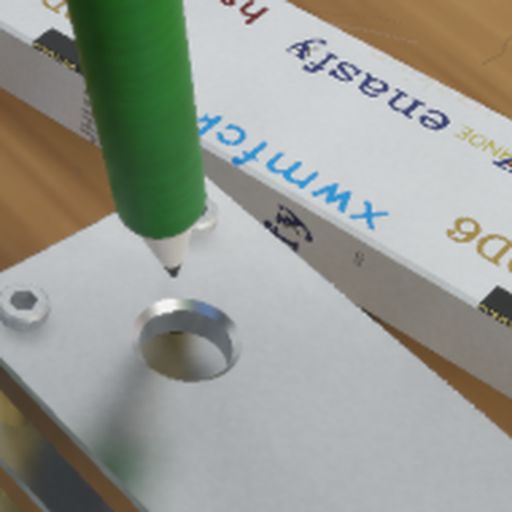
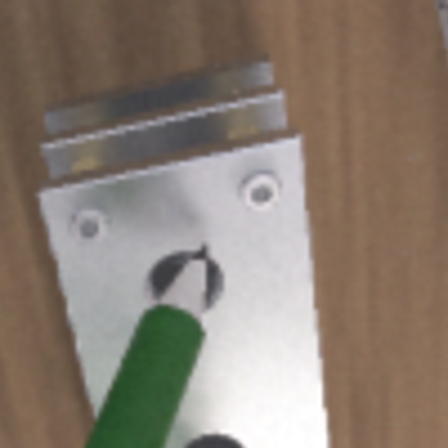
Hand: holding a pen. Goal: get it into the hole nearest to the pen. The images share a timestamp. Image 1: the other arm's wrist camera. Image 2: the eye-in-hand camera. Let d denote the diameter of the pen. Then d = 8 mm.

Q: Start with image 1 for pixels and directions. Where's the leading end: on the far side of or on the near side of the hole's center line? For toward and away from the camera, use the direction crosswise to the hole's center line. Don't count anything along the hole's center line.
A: far side

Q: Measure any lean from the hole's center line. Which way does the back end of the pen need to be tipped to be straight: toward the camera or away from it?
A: The back end needs to be tipped away from the camera.

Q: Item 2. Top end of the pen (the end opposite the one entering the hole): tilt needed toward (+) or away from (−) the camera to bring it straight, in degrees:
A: -20°

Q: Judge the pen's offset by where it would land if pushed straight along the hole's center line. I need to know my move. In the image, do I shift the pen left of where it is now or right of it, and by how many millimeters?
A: Right of it, 2 mm

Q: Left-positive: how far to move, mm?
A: -2 mm
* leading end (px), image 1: (174, 274)
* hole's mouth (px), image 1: (186, 339)
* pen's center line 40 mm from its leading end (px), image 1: (132, 45)
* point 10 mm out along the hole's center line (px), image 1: (200, 265)
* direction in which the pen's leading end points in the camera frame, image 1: [0.19, 0.36, 0.91]
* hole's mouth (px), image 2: (184, 285)
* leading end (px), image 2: (205, 246)
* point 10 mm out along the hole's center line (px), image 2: (190, 326)
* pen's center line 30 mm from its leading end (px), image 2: (136, 416)
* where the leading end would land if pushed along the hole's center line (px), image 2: (204, 240)
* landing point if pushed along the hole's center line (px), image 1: (172, 285)
